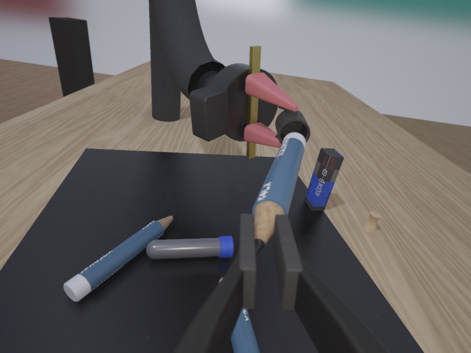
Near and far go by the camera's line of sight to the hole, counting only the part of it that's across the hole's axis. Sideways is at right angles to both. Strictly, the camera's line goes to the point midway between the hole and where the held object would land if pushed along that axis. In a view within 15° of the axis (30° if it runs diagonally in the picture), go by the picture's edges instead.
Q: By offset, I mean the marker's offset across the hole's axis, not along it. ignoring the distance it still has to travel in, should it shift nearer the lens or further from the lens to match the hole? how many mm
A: nearer the lens, 2.0 mm

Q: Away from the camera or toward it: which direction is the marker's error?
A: Away from the camera.

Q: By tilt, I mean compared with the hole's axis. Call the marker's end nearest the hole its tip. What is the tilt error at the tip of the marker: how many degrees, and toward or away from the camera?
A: 10° away from the camera

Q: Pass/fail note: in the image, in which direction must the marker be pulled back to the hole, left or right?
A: Right

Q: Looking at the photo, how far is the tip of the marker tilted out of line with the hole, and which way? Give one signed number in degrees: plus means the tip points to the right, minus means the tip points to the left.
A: 14°

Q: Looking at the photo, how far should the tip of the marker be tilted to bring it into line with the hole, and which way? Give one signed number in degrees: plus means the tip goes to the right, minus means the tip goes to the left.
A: -14°
